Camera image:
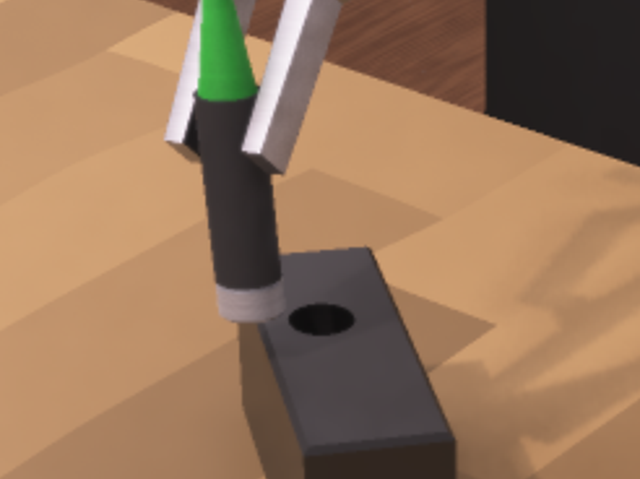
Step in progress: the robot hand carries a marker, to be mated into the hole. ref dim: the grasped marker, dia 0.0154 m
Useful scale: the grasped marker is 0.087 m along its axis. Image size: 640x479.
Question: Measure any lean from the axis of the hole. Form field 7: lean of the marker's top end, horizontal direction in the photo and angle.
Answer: Left, 3°
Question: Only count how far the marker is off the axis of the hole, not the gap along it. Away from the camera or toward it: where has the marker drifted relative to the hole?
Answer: Toward it
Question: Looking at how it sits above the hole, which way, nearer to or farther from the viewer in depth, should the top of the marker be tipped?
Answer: Toward the viewer
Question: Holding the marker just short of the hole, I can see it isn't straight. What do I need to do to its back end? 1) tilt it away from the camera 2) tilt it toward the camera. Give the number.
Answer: 2
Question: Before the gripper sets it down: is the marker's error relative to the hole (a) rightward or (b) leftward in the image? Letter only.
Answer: b
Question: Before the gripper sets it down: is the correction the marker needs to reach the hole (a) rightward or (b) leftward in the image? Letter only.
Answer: a
